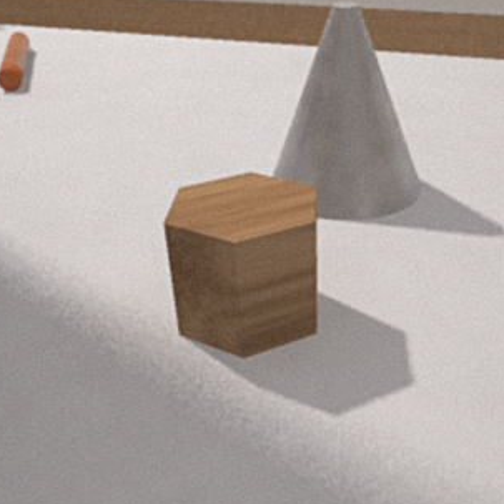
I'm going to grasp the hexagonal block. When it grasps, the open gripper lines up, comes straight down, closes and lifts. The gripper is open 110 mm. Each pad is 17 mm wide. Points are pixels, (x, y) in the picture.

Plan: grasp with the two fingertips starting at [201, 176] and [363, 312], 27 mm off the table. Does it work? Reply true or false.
true
